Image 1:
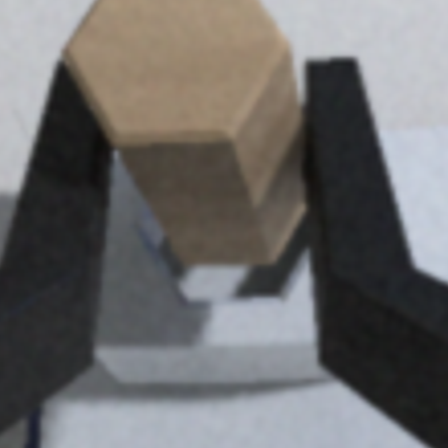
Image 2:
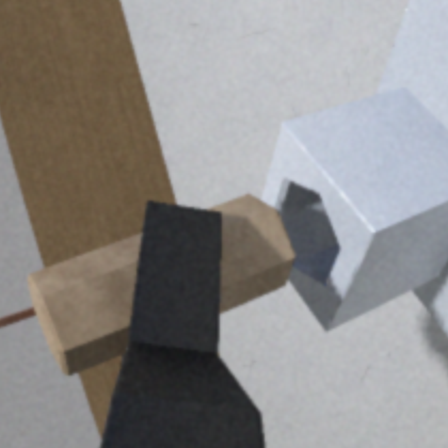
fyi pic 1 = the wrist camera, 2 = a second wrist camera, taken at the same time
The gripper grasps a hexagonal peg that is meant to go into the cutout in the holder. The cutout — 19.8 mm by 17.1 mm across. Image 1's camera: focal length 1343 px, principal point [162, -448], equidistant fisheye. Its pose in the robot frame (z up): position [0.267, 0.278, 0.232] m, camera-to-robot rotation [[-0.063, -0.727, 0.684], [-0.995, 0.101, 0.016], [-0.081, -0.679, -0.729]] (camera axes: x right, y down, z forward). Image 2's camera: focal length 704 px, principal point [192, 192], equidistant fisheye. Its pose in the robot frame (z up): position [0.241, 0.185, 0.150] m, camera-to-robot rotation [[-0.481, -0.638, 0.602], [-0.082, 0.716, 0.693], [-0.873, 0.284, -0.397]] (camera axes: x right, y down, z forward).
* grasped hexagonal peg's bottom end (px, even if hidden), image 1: [229, 198]
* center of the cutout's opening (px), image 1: [231, 224]
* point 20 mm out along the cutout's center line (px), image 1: [224, 176]
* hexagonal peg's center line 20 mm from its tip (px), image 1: [208, 141]
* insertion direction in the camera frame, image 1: [0.08, 0.68, 0.73]
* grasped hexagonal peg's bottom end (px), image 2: [270, 238]
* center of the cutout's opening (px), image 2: [304, 231]
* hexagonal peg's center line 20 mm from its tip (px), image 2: [174, 276]
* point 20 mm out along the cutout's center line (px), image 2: [213, 266]
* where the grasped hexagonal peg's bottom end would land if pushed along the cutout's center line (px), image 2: [300, 226]
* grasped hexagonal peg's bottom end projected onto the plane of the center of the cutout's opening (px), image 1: [231, 213]
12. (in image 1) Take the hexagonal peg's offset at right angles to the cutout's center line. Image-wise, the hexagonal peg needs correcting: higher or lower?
Lower
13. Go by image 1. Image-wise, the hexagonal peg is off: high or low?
High
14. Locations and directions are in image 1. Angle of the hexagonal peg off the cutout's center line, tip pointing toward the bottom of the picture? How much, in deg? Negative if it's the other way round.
1
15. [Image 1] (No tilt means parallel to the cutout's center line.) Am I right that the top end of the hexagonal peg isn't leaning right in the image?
Yes
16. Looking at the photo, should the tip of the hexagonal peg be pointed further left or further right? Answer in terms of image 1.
It should be pointed further left.
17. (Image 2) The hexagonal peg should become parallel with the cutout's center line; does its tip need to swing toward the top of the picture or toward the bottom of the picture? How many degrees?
down, 1°
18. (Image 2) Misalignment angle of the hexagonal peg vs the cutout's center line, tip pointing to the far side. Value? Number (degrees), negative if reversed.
-4
